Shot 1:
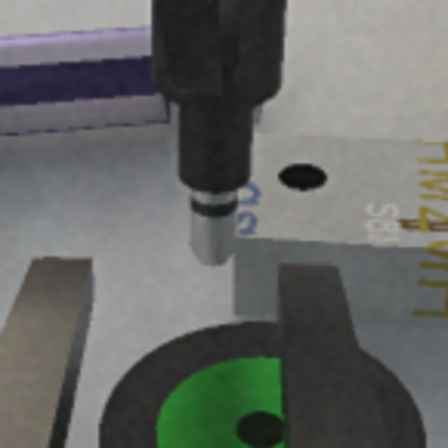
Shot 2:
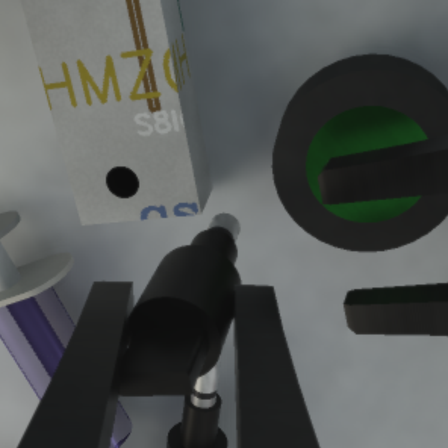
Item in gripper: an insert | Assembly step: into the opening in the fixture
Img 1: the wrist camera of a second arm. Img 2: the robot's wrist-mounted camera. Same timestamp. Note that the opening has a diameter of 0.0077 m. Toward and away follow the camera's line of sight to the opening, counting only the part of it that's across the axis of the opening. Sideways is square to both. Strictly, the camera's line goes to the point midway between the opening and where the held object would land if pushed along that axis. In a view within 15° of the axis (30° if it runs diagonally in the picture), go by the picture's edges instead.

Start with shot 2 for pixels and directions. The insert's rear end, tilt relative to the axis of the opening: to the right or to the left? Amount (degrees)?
Left, 2°
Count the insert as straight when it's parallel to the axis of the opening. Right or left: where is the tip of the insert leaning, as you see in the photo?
right
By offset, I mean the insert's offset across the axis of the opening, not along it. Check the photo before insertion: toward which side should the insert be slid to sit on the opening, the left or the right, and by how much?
The left, 24.7 mm
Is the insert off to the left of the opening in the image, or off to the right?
It's off to the right.
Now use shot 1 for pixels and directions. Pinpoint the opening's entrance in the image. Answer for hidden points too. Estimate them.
(302, 176)
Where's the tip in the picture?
(212, 256)
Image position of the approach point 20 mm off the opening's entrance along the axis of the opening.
(308, 64)
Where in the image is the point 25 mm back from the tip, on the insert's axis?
(216, 102)
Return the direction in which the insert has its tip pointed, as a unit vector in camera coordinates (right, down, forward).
[-0.01, 0.81, 0.59]
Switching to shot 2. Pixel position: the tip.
(227, 223)
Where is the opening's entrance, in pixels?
(122, 182)
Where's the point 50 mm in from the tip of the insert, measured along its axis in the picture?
(169, 346)
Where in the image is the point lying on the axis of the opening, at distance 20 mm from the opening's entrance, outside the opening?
(95, 220)
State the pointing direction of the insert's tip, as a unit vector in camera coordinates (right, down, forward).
[0.23, -0.47, 0.85]
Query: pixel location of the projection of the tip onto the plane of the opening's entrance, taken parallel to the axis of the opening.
(227, 222)
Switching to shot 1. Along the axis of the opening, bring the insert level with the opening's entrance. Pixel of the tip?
(212, 258)
